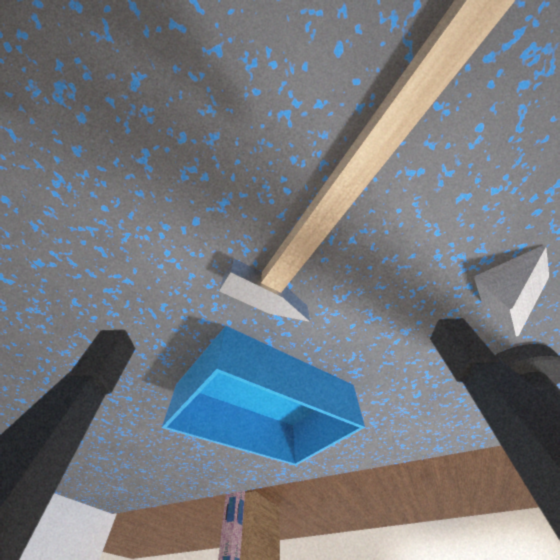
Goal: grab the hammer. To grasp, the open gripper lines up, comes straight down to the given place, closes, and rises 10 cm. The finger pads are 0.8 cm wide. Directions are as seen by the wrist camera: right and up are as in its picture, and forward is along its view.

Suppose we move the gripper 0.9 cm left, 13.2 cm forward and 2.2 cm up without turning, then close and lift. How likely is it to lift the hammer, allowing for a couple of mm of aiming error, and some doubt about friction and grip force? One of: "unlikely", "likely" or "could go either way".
could go either way

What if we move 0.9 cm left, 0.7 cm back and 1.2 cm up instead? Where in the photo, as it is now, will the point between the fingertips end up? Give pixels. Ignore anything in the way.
(255, 302)

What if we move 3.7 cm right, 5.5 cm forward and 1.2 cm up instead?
(347, 292)

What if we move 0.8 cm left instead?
(260, 334)

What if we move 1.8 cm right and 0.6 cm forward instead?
(328, 330)

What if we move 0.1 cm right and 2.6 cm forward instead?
(283, 322)

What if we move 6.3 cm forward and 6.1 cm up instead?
(281, 209)

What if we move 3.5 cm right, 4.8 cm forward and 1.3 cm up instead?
(346, 291)

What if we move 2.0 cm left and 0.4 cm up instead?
(225, 324)
